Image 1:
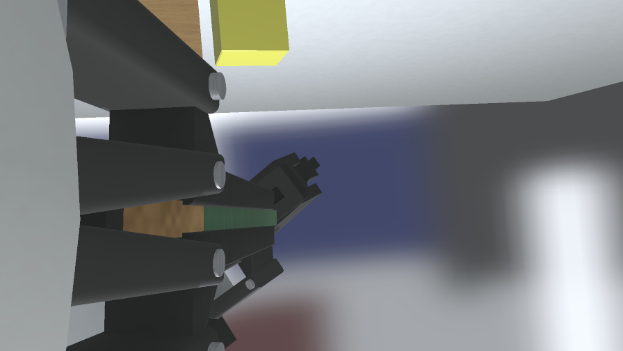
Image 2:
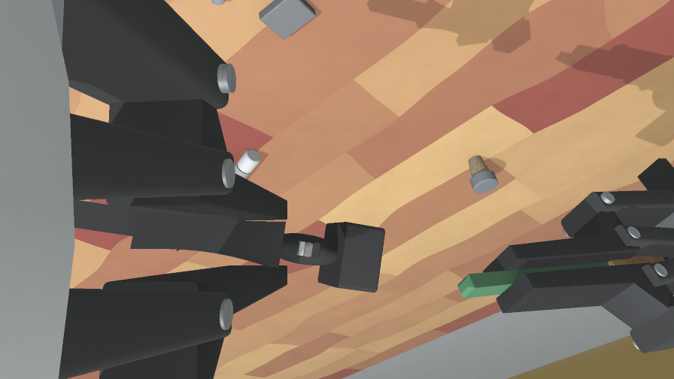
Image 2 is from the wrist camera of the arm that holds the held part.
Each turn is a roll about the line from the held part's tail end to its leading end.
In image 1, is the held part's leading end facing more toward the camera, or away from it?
Toward
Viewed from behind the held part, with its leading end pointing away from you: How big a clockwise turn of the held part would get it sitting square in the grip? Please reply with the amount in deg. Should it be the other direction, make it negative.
-1
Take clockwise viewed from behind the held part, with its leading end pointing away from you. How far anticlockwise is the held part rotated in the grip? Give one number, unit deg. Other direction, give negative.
-1
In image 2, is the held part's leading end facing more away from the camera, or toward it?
Away
